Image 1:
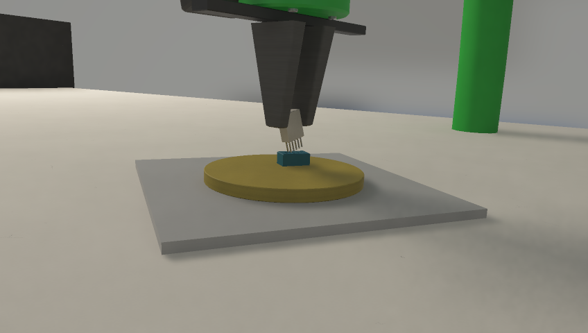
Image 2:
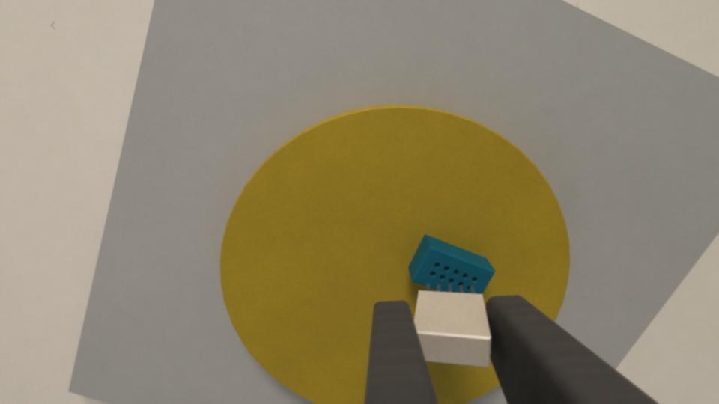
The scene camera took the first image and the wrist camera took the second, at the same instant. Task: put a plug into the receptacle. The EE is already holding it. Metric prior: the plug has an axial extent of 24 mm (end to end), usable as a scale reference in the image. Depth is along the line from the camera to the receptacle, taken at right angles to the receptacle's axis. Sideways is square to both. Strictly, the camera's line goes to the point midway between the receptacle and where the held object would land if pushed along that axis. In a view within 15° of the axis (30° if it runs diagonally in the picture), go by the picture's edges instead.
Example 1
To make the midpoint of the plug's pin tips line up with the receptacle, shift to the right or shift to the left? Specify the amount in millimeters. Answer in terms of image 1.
1 mm left

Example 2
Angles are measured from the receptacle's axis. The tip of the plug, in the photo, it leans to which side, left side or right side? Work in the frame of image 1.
right

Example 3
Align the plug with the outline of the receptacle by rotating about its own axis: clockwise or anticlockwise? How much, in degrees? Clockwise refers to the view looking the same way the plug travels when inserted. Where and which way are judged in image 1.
25.4° clockwise

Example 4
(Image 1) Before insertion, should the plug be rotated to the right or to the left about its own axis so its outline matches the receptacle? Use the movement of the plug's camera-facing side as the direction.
left

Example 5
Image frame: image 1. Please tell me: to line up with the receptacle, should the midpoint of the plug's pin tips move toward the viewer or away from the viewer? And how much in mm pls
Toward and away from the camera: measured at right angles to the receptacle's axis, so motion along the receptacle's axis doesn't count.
3 mm away

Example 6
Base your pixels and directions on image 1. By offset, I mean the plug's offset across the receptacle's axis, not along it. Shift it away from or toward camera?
Away

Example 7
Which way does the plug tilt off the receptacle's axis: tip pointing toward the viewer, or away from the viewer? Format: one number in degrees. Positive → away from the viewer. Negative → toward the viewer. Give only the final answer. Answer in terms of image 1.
5.8

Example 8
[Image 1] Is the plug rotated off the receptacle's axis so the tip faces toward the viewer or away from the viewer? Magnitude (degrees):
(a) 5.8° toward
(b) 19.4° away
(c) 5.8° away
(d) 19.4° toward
c

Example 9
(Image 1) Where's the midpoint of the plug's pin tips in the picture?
(295, 149)

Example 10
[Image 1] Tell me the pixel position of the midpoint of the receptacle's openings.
(293, 152)

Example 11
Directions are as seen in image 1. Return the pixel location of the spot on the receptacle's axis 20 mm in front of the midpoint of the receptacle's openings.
(294, 120)

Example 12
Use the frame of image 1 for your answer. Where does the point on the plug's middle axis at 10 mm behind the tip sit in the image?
(292, 133)

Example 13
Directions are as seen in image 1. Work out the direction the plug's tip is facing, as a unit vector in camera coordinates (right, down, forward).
[0.18, 0.94, 0.30]

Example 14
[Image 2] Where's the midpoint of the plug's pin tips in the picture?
(449, 291)

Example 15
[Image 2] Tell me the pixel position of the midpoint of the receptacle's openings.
(453, 276)

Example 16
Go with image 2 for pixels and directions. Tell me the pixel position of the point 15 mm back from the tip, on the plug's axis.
(450, 324)

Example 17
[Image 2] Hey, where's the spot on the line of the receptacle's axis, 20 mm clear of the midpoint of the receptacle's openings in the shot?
(478, 328)

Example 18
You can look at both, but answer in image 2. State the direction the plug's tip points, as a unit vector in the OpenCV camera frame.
[0.22, -0.22, 0.95]

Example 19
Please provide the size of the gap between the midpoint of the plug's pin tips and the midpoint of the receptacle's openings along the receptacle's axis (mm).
2

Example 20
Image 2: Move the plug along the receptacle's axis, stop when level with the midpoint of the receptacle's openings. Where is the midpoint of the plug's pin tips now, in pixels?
(447, 286)

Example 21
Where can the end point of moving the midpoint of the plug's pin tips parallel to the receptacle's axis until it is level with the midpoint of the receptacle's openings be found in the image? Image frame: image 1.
(294, 153)

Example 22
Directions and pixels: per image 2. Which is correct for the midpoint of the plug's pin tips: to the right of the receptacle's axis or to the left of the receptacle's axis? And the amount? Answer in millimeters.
2 mm left
